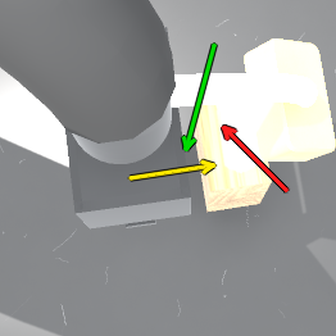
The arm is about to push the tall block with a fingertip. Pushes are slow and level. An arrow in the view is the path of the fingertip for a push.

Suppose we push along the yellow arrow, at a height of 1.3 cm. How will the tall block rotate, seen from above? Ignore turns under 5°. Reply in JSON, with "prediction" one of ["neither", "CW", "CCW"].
{"prediction": "neither"}
